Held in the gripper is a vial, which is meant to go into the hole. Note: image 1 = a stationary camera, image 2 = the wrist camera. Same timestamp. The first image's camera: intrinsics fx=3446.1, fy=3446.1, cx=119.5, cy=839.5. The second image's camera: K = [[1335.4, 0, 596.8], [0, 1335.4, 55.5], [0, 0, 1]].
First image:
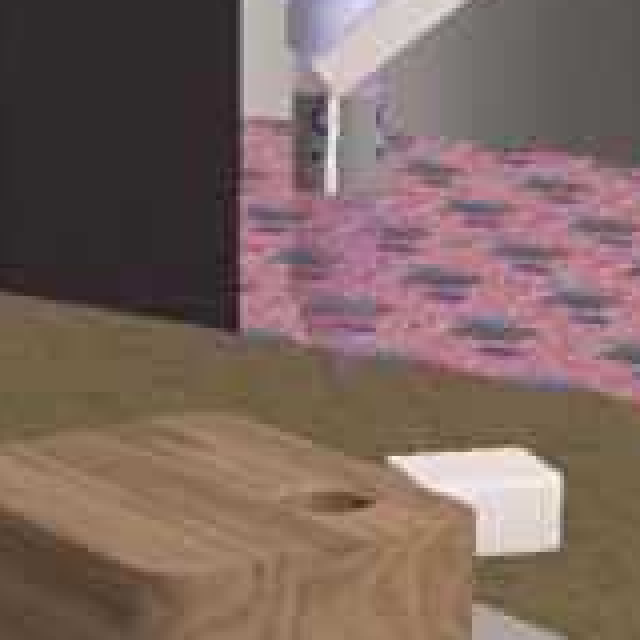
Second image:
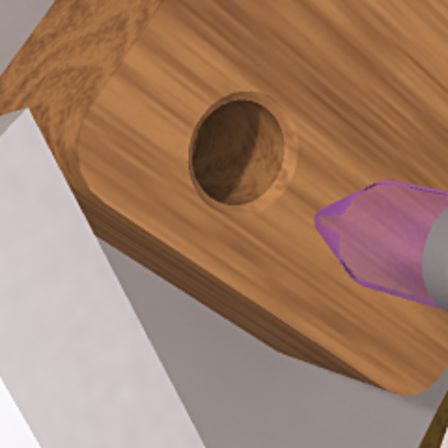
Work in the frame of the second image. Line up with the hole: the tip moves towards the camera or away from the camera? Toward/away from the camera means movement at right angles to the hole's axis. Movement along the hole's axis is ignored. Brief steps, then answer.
The second image: tip at (324, 220), hole at (245, 153)
The first image: tip at (334, 371), hole at (324, 495)
Let g be the gap along the axis, d the offset away from the second image's camera, and s the offset downward in the second image
s ≈ 6.6 mm
In the second image it looks 11.8 mm out along the axis: 0.54 g + 0.84 d - 0.03 s = 11.8
In the first image it looks 18.9 mm out along the axis: 0.96 g + 0.15 d + 0.23 s = 18.9
Solving: g = 17.6 mm, d = 2.9 mm
=> Towards
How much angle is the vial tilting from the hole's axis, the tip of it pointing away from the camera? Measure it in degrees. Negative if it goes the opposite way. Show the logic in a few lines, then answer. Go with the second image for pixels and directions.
If it were straight, the vial would be seen about 37° from end-on
It's seen about 37° from end-on
Its back end leans 37 - 37 = 0°
=> 0
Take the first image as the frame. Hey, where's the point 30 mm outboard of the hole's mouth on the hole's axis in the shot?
(328, 300)
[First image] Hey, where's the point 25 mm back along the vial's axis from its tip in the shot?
(337, 206)
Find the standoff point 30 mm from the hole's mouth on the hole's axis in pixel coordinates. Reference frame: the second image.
(377, 177)
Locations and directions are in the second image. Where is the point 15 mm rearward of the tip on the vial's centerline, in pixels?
(396, 237)
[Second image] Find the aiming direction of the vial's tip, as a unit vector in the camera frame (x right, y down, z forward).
[-0.74, -0.06, 0.67]
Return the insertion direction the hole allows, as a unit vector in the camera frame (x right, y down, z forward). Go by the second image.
[-0.73, -0.05, 0.68]
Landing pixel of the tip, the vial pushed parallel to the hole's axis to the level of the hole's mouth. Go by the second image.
(251, 203)
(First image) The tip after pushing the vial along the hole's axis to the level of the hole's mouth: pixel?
(332, 483)
